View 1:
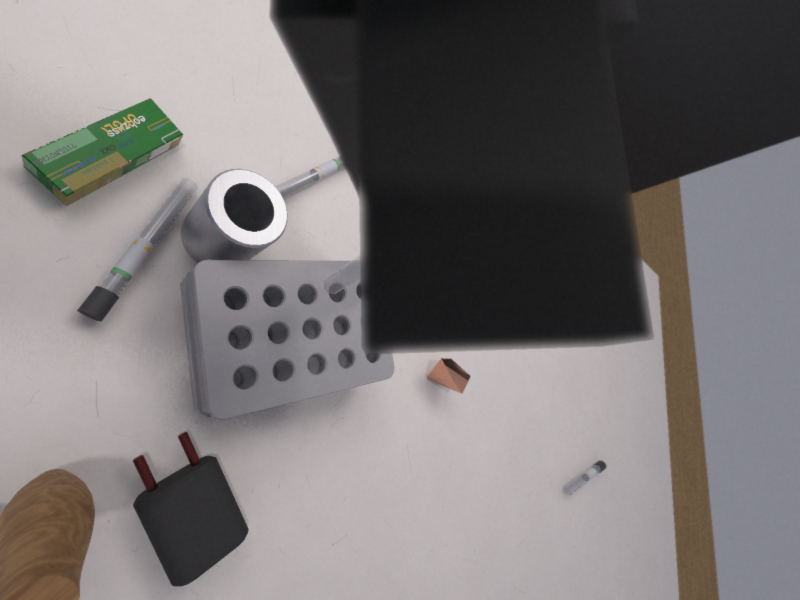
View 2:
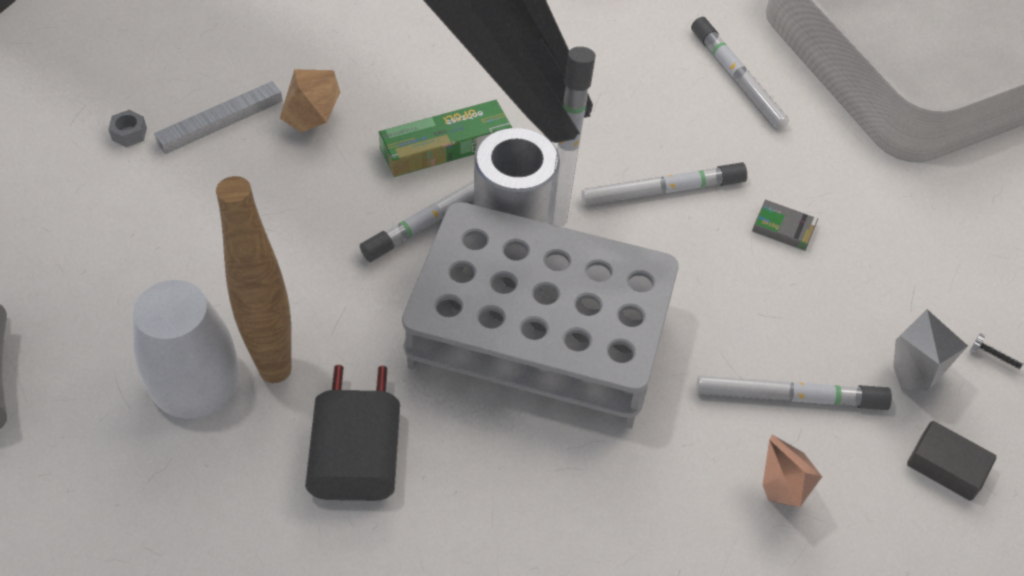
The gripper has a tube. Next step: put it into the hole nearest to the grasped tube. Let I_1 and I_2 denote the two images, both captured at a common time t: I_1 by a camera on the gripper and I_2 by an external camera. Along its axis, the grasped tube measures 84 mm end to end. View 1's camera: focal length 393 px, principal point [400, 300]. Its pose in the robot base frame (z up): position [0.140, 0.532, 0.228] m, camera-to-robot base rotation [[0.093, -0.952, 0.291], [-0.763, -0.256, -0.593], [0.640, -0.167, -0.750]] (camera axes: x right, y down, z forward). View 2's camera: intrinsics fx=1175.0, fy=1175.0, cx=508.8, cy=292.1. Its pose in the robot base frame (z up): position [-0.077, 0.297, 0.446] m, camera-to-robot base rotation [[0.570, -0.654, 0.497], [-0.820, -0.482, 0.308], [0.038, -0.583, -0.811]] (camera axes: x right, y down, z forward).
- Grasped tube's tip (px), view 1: [330, 286]
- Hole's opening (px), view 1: [307, 294]
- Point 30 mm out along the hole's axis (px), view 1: [336, 283]
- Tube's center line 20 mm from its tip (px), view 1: [352, 271]
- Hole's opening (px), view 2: [557, 260]
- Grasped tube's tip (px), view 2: [557, 220]
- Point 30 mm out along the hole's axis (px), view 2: [562, 216]
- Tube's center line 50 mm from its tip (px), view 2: [571, 127]
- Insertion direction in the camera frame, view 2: [-0.04, 0.58, 0.81]
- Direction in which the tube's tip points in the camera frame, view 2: [-0.08, 0.68, 0.72]
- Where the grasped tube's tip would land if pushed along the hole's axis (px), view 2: [552, 260]
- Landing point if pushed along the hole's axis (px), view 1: [305, 296]
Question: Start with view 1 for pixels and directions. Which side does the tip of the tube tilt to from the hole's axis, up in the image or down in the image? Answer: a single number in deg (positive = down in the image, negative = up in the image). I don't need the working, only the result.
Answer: 8
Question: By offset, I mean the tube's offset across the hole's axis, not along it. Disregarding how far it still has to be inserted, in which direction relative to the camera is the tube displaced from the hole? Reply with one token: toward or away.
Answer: toward
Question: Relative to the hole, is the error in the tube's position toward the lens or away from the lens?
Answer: Toward the lens
